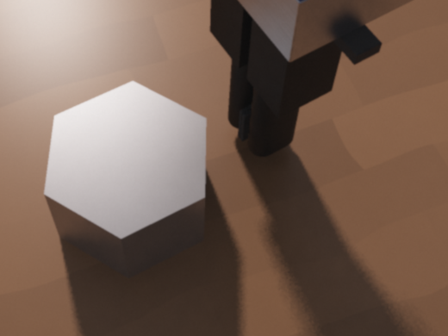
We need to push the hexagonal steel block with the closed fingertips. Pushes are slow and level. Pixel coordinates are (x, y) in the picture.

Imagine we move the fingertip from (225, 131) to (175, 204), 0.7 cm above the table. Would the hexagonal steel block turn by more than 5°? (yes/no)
yes
